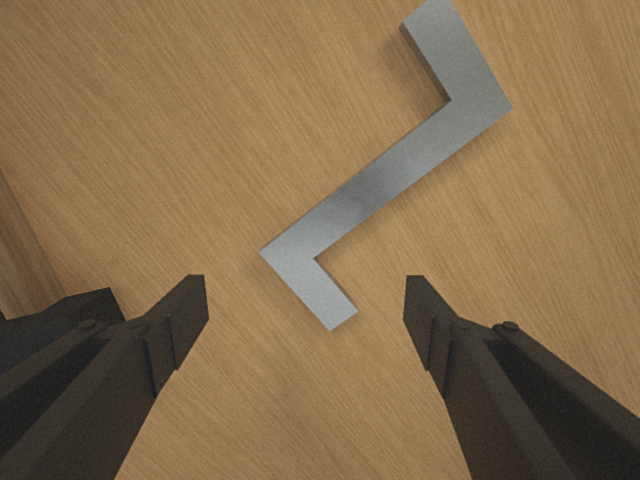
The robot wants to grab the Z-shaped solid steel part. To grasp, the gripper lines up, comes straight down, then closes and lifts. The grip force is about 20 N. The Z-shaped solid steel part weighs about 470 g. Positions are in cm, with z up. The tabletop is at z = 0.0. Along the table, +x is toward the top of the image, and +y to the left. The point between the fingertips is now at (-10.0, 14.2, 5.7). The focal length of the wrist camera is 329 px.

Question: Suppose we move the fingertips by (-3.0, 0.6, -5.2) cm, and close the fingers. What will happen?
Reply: It swings in the fingers, since they grip too far from its center of mass.
